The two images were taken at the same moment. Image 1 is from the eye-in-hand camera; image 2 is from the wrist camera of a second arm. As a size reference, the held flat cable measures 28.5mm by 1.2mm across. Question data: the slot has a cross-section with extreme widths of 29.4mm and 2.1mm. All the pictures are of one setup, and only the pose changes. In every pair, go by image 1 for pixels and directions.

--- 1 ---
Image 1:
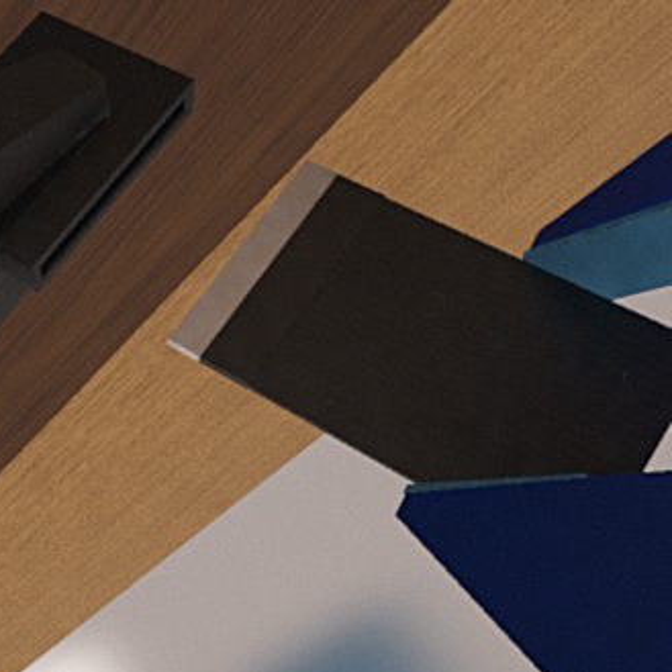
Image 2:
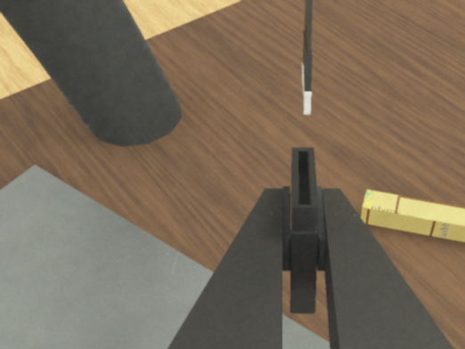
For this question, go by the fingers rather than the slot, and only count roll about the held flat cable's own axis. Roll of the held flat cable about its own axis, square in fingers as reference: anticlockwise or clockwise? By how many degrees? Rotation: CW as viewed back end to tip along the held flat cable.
0 deg
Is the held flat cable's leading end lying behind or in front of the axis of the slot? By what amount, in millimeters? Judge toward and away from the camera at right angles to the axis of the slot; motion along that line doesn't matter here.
0 mm
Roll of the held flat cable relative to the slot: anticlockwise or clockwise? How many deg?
0 deg
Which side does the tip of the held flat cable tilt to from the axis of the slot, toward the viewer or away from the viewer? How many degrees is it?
1 deg toward
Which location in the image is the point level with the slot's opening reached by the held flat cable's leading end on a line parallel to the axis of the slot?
(117, 186)

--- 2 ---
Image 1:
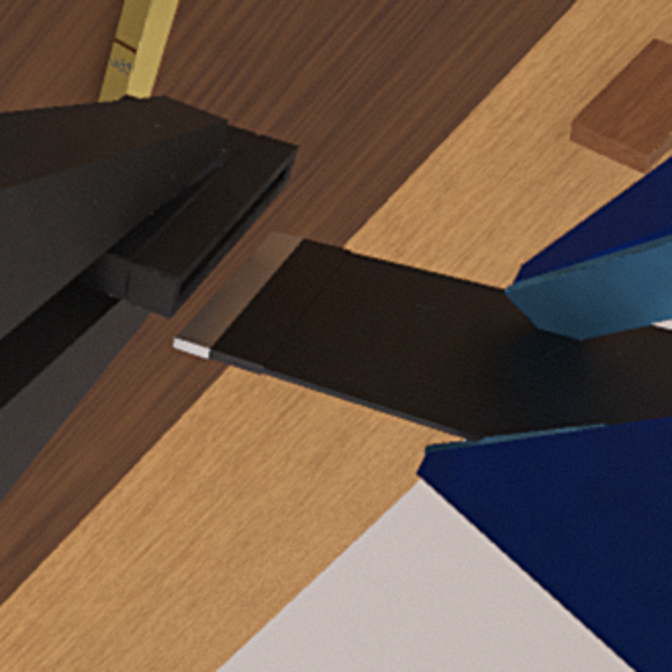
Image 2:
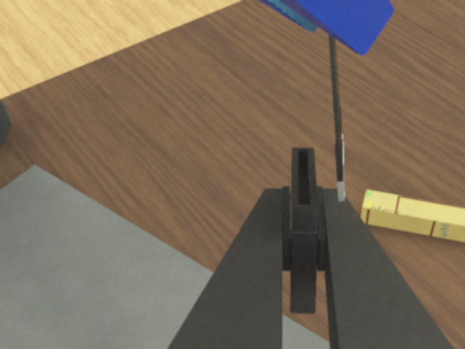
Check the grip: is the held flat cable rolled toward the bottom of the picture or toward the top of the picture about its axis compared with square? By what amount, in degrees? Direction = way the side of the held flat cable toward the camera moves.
24 deg up
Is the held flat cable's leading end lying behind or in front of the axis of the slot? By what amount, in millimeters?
5 mm behind
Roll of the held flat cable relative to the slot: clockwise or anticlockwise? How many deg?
4 deg clockwise
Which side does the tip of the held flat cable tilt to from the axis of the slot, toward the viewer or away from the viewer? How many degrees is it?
3 deg away
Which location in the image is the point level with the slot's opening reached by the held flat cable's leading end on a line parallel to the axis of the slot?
(225, 283)

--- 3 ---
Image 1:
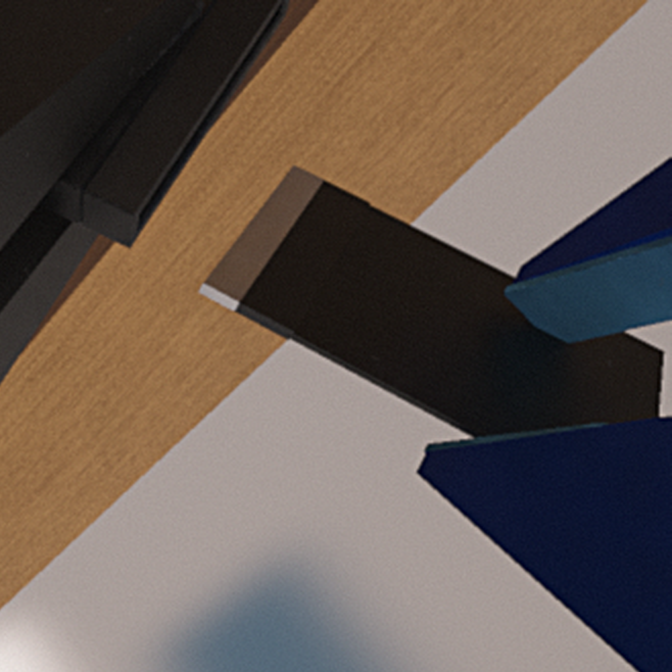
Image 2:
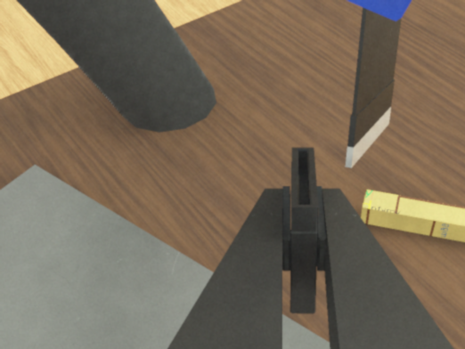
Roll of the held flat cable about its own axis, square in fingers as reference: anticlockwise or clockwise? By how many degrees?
22 deg clockwise
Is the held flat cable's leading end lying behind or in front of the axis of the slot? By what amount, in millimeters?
10 mm behind
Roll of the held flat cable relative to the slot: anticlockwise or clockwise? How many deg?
21 deg clockwise
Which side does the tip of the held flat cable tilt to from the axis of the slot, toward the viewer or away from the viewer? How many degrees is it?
1 deg toward
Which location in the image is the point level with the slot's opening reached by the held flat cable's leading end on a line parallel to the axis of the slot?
(195, 197)

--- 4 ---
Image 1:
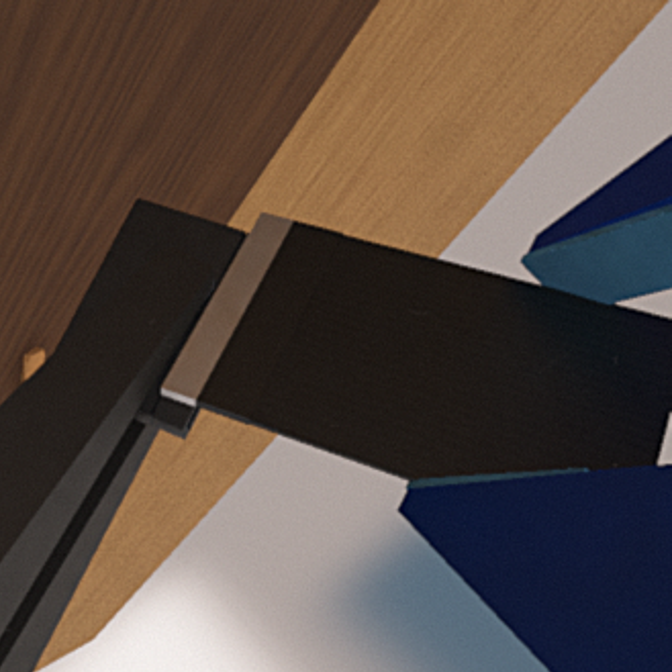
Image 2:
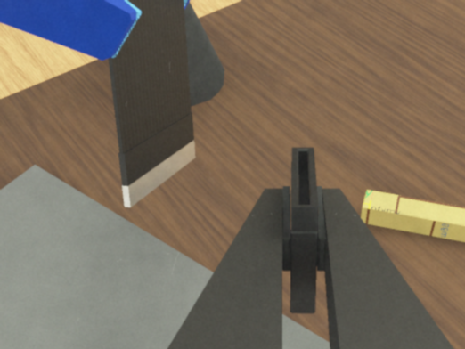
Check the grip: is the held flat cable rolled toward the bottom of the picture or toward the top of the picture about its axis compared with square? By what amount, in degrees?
6 deg up
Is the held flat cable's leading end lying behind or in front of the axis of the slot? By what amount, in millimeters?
28 mm in front
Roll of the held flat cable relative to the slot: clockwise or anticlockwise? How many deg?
15 deg clockwise
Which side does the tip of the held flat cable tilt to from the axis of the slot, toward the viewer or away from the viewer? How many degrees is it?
0 deg
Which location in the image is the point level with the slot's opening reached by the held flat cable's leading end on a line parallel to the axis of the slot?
(202, 294)

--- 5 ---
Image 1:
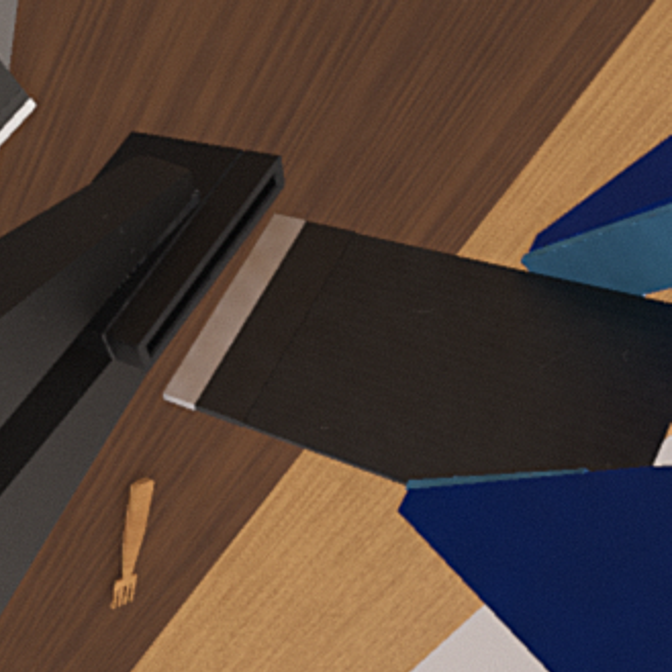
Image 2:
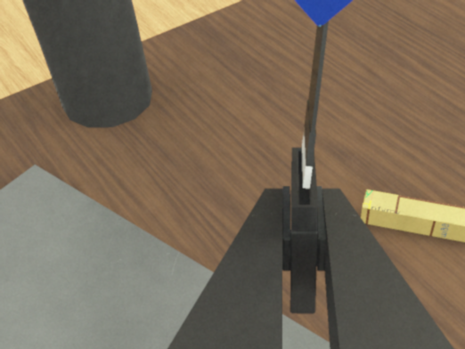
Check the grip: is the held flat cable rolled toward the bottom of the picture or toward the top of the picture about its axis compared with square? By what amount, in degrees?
0 deg
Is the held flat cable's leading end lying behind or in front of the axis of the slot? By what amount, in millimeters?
3 mm in front
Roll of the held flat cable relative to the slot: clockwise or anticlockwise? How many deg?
0 deg
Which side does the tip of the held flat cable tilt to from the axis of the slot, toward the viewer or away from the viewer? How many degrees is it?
7 deg toward
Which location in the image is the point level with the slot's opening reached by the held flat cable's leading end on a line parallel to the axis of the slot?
(192, 294)
